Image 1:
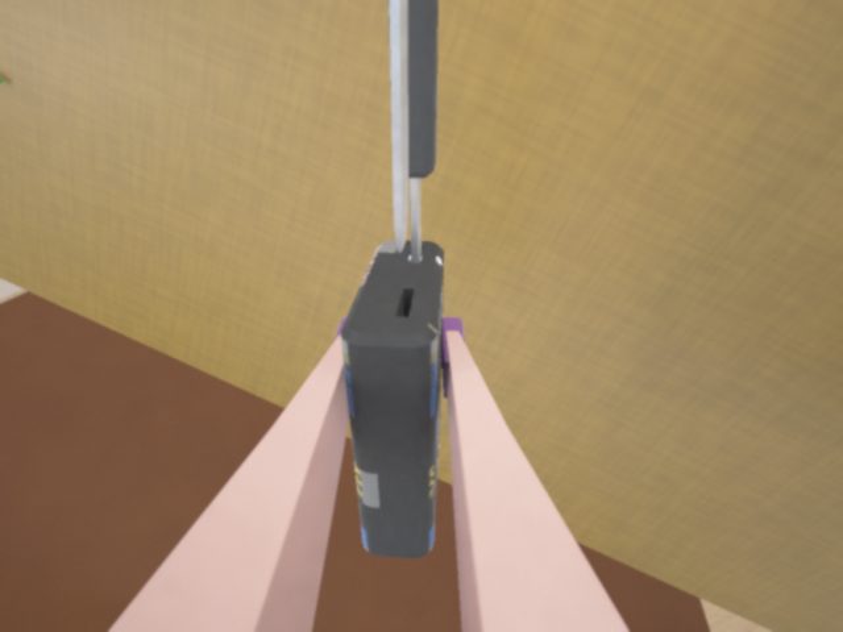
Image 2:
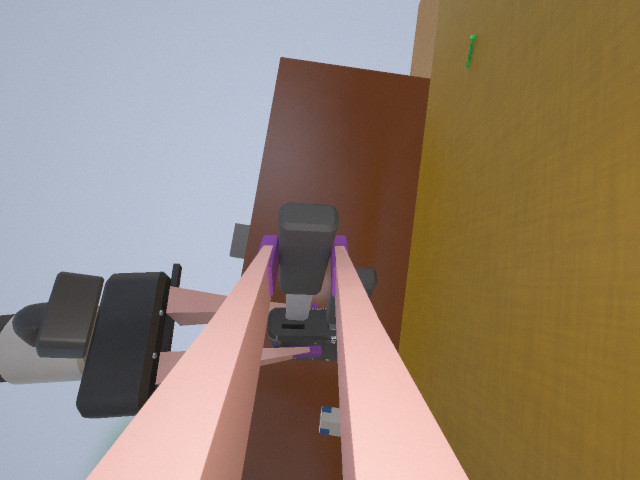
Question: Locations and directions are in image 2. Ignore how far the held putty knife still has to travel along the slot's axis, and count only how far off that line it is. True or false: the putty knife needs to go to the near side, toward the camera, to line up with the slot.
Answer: True

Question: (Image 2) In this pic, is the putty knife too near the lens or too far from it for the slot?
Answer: Too far

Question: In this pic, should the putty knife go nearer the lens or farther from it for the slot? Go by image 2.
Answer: Nearer

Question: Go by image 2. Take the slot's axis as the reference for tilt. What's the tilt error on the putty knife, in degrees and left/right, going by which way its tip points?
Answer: 3° left

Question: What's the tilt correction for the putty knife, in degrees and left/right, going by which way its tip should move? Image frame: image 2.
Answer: 3° right

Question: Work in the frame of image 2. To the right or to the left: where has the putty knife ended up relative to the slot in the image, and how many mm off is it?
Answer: To the right, 2.9 mm

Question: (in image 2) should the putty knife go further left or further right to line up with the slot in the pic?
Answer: further left
